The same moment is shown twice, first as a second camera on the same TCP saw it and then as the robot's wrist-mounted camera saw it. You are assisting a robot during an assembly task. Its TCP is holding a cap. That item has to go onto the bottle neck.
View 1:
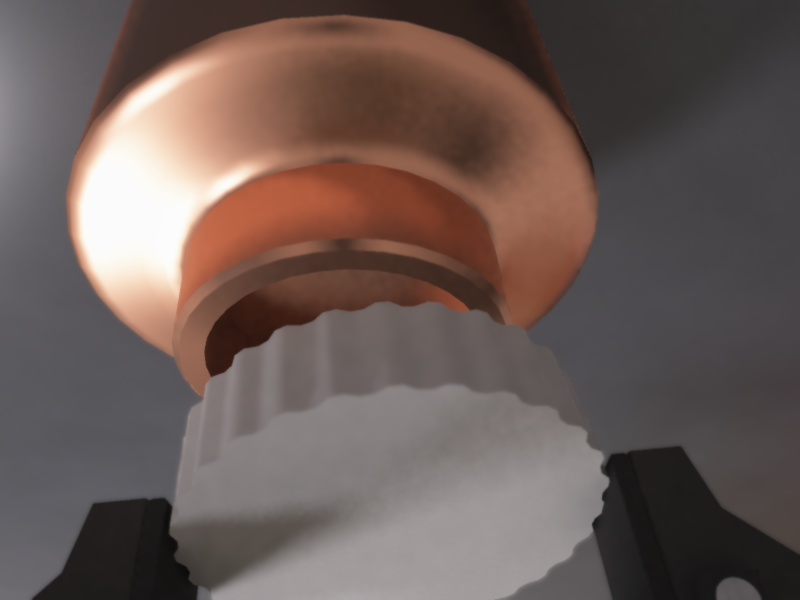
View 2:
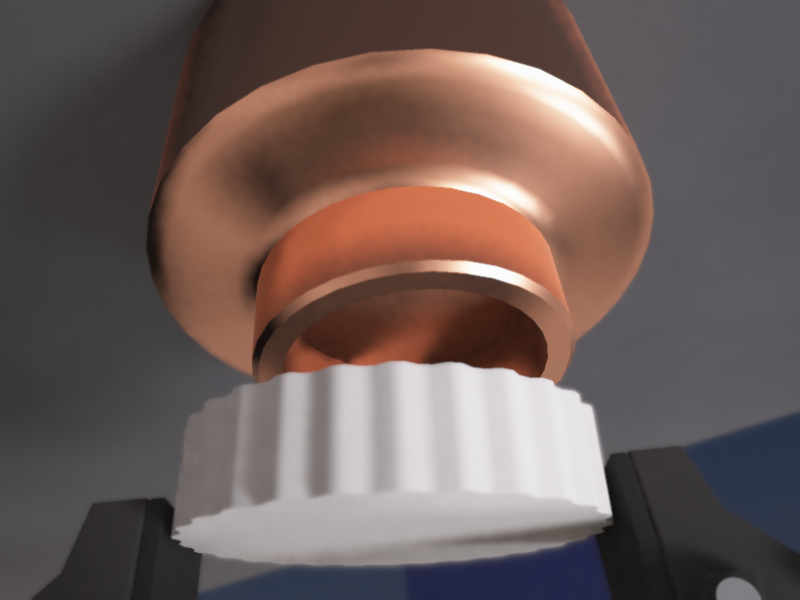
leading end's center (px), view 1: (385, 449)
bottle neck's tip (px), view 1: (347, 361)
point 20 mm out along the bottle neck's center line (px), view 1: (352, 487)
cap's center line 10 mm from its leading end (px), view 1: (393, 510)
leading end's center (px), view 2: (391, 440)
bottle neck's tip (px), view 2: (416, 374)
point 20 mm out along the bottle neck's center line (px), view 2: (430, 496)
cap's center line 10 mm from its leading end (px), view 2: (393, 513)
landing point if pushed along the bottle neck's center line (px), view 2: (385, 363)
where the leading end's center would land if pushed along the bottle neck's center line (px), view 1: (379, 372)
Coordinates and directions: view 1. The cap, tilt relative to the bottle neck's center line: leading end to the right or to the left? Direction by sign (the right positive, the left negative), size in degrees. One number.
-2.5
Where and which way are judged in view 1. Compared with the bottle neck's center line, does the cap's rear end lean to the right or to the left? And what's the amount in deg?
2.5° right
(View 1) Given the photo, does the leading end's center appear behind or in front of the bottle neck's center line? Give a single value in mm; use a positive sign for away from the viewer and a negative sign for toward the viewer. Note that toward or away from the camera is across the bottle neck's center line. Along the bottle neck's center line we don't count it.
4
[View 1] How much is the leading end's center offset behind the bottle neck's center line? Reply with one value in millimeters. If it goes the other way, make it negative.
4
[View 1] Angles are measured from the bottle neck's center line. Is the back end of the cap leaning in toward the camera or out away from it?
toward
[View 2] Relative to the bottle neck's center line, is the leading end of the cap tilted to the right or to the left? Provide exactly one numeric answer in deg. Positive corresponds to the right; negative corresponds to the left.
3.2
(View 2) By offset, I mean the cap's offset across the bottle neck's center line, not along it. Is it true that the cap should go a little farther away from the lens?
Yes
